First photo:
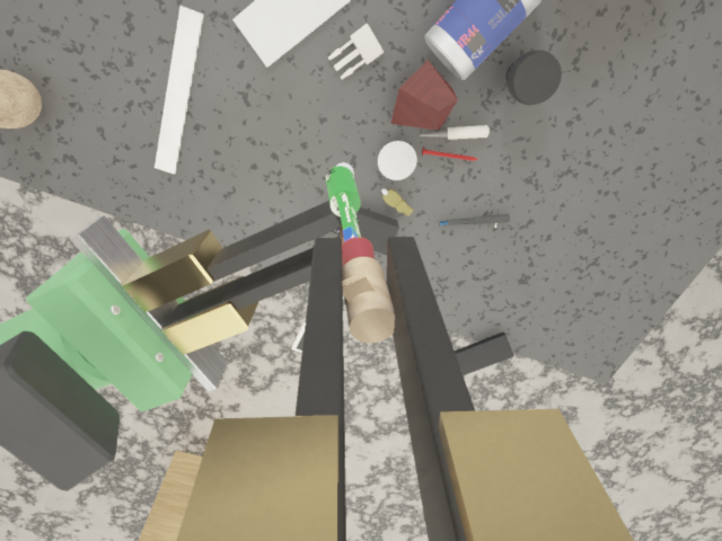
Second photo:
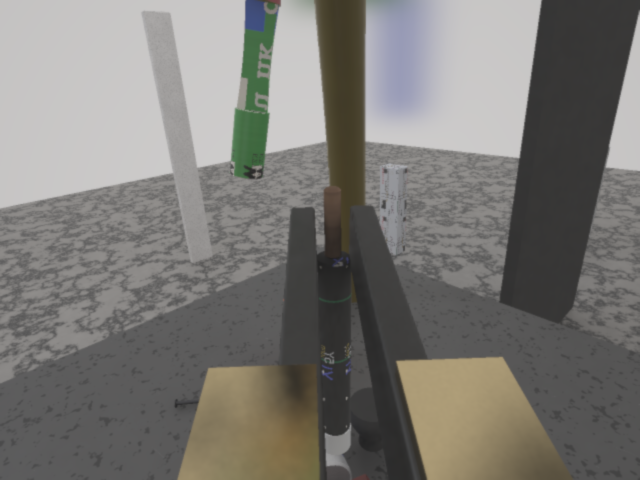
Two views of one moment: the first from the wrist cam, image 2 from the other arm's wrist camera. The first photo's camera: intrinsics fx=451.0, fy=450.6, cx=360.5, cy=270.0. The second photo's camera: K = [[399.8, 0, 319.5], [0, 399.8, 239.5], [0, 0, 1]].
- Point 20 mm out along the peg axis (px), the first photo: [346, 265]

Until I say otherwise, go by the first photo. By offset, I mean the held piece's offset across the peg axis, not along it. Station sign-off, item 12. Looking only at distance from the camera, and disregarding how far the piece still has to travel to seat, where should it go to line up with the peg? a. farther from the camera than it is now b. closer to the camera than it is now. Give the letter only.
a

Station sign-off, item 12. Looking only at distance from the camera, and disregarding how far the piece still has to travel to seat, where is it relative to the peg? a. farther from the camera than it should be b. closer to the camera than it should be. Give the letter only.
b

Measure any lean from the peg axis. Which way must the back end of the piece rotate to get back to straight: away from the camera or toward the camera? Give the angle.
Toward the camera, 9°

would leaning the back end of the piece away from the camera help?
no
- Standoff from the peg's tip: 2 mm
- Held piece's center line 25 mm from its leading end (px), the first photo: [346, 208]
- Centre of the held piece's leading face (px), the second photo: [246, 175]
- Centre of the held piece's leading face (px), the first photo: [339, 178]
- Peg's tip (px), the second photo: [332, 187]

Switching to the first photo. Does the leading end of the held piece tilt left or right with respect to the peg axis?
Left

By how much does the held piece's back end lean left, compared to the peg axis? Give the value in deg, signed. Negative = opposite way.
-6
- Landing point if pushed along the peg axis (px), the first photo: [339, 176]
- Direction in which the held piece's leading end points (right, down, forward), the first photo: [-0.14, -0.60, 0.78]
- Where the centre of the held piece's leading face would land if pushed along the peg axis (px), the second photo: [246, 180]
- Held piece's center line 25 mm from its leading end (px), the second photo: [253, 99]
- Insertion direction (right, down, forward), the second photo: [0.02, 0.92, 0.39]
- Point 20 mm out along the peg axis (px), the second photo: [331, 122]
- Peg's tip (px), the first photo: [345, 244]

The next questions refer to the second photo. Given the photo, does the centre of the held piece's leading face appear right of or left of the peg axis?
Left

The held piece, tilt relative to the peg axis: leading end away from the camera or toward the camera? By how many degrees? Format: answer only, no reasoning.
0 degrees

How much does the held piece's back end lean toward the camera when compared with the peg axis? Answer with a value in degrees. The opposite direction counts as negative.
0
